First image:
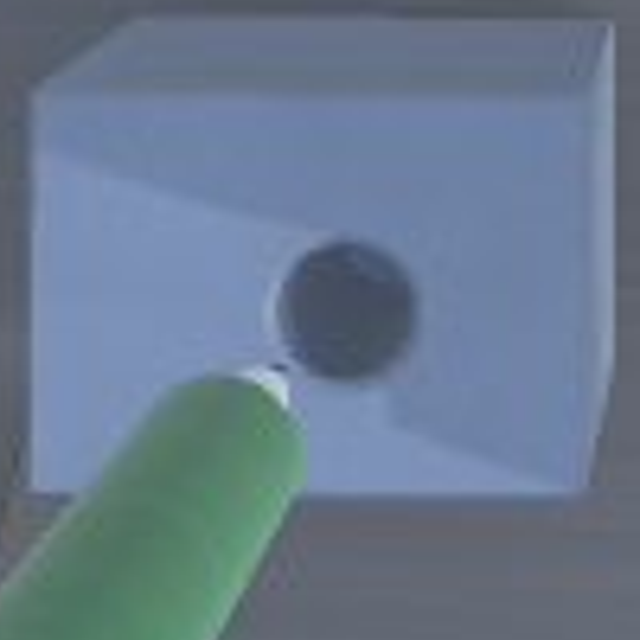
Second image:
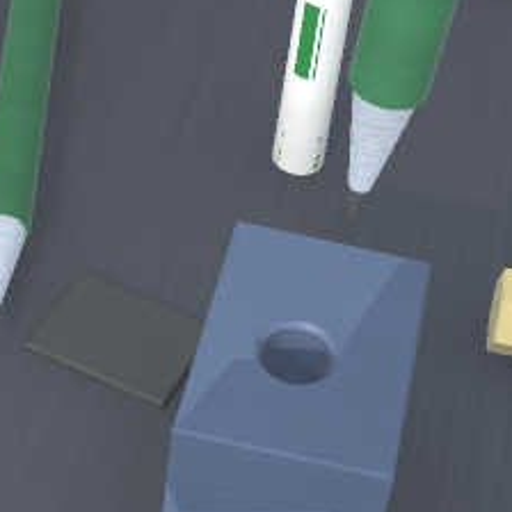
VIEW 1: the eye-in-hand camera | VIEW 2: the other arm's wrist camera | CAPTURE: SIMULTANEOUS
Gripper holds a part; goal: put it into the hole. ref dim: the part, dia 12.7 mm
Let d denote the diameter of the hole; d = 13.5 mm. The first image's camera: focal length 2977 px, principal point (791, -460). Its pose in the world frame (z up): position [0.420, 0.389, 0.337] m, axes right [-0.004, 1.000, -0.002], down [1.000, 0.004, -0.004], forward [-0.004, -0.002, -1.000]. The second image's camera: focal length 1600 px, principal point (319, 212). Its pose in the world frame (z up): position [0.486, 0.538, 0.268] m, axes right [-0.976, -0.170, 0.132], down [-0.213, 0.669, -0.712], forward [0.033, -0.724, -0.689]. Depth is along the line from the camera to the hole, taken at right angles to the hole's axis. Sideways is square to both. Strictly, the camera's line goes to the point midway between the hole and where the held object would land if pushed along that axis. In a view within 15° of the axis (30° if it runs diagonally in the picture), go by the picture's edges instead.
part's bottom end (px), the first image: (277, 370)
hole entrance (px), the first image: (343, 314)
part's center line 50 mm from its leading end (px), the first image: (166, 533)
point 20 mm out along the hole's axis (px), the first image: (309, 371)
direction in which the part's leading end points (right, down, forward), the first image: [-0.02, 0.06, 1.00]
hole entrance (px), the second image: (296, 352)
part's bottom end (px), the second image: (350, 215)
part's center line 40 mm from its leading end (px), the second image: (403, 32)
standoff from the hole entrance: 36.5 mm
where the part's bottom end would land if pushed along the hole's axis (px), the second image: (321, 357)
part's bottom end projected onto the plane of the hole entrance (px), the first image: (342, 267)

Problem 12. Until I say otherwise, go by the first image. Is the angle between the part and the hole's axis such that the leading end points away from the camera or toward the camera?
away

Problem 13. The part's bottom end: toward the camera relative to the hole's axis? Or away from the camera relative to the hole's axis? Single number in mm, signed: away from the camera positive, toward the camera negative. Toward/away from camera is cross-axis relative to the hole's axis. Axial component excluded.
-3.9

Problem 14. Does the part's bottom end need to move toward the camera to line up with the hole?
no
